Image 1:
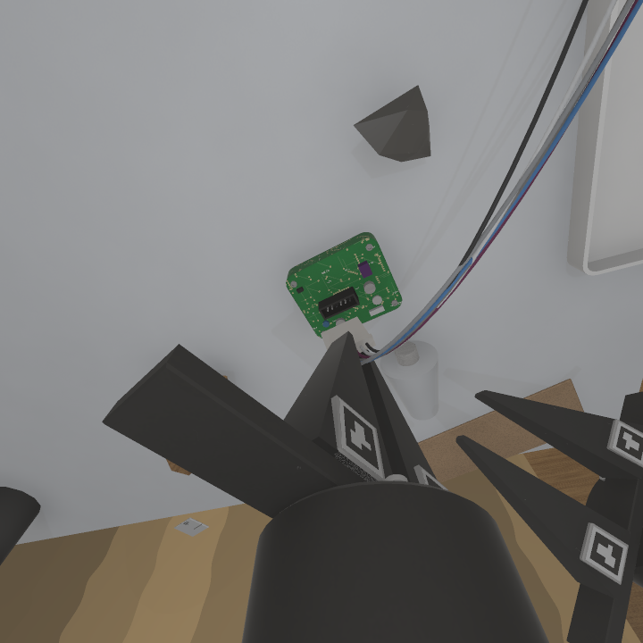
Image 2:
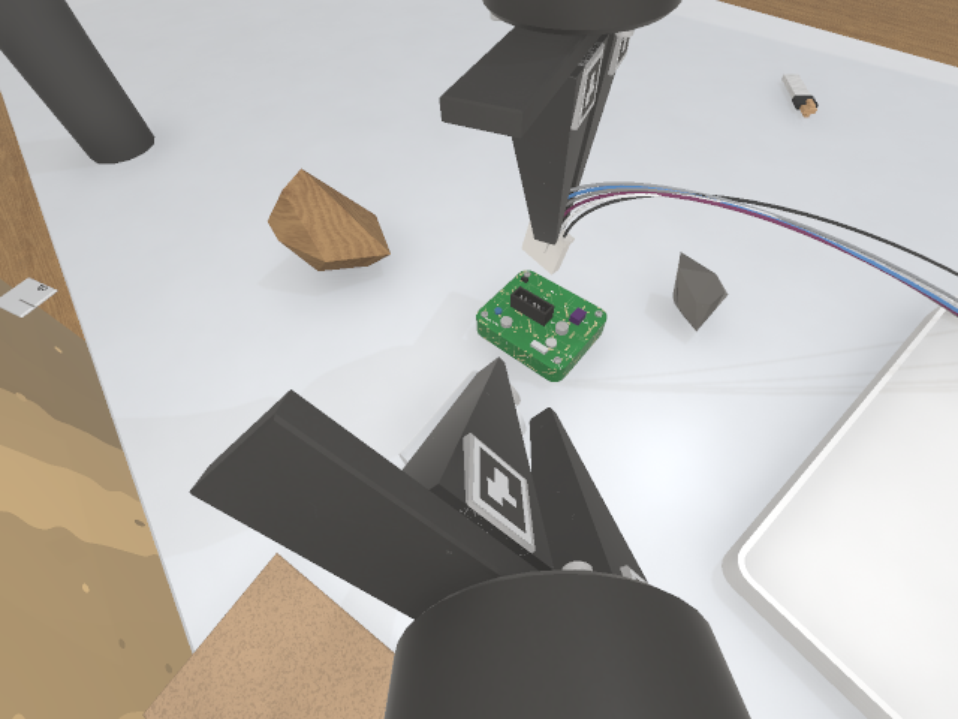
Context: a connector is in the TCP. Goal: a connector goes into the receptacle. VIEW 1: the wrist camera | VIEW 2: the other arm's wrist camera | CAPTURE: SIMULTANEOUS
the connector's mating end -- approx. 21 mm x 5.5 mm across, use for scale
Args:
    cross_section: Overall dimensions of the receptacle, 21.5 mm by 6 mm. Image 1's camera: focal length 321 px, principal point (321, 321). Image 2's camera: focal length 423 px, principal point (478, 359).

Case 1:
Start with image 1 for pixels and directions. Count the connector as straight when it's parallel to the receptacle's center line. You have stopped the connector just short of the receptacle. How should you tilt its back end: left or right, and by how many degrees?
Left, 11°
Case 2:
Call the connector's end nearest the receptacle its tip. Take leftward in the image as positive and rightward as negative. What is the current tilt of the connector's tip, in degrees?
11°
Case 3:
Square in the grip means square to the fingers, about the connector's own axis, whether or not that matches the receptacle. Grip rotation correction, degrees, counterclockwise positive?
+20°
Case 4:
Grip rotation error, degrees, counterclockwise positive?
-20°
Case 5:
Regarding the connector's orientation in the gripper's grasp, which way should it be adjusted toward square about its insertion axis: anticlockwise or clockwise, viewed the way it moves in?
Anticlockwise
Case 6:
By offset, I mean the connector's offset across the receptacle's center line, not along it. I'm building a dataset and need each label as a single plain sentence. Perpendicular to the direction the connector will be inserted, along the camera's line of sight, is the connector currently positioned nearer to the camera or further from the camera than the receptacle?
It is positioned nearer to the camera.
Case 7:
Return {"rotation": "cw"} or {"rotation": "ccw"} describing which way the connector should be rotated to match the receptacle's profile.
{"rotation": "ccw"}
